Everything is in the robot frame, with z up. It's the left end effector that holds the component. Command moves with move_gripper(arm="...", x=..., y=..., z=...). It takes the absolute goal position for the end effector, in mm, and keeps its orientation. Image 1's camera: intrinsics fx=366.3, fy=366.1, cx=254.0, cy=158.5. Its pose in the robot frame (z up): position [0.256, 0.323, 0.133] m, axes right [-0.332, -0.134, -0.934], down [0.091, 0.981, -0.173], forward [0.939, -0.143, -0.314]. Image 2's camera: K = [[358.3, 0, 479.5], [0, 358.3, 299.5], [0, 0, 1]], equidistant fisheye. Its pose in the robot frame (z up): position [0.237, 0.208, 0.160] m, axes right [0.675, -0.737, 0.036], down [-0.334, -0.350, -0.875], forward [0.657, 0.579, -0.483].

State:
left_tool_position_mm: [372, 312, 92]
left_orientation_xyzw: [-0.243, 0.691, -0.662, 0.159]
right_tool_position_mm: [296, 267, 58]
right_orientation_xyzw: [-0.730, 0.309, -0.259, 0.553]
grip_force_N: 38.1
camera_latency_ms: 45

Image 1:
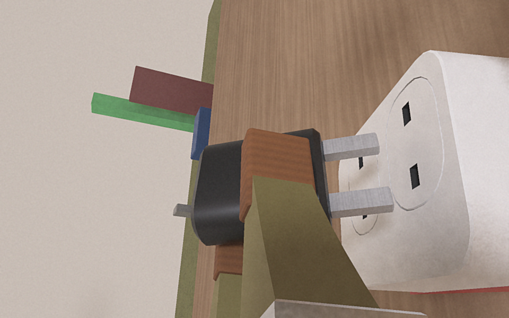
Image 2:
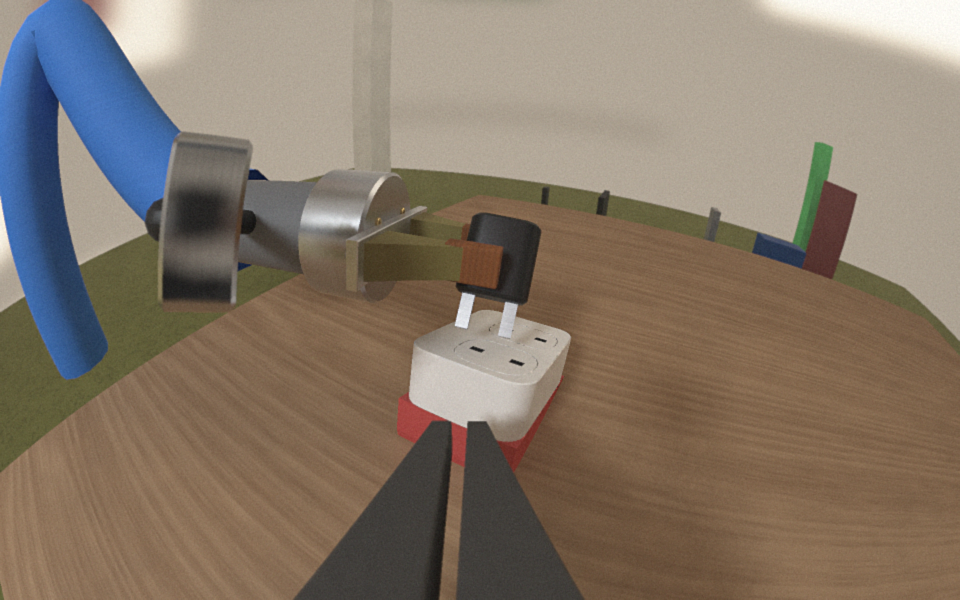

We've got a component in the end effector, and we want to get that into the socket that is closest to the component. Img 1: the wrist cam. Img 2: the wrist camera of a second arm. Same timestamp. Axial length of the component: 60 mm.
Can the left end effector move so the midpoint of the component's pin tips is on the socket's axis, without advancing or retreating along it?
move_gripper(arm="left", x=375, y=303, z=92)
